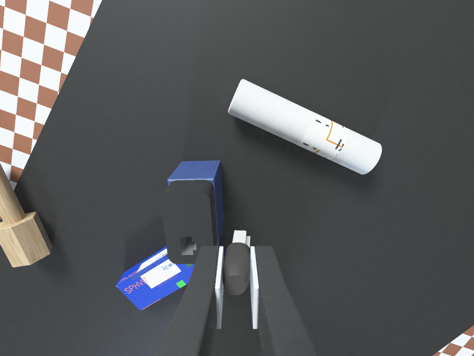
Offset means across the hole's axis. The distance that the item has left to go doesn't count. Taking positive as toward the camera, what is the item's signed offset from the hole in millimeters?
+12.9 mm
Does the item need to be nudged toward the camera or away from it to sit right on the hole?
Away from it
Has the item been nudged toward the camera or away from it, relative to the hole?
Toward it
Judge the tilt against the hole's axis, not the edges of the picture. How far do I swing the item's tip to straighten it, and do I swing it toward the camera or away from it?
2°, toward the camera
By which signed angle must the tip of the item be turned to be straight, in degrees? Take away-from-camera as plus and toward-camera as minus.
-2°
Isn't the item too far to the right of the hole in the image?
Yes
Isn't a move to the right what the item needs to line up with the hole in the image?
No
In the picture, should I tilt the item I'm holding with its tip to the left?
Yes
